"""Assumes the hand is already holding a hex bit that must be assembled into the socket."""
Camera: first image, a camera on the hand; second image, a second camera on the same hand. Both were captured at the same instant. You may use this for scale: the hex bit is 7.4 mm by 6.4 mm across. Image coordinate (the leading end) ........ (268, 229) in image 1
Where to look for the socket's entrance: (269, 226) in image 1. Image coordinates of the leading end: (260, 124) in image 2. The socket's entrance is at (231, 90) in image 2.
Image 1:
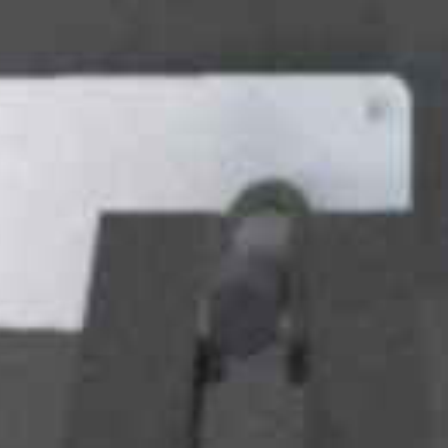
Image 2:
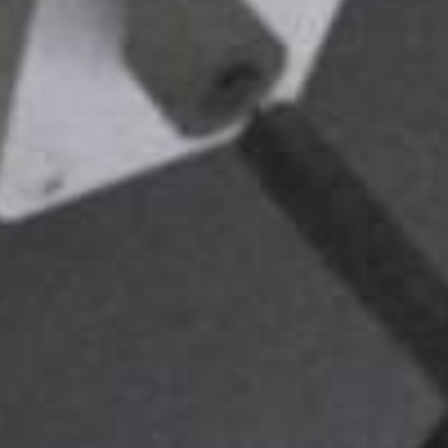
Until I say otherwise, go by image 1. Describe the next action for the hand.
It's lined up and straight, so push it straight in.
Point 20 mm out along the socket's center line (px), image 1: (263, 242)
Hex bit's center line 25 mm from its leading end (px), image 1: (261, 252)
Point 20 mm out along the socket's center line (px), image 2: (364, 247)
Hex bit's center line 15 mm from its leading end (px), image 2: (361, 244)
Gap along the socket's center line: 4.6 mm
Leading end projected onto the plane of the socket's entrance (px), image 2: (231, 90)
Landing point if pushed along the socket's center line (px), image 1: (269, 226)
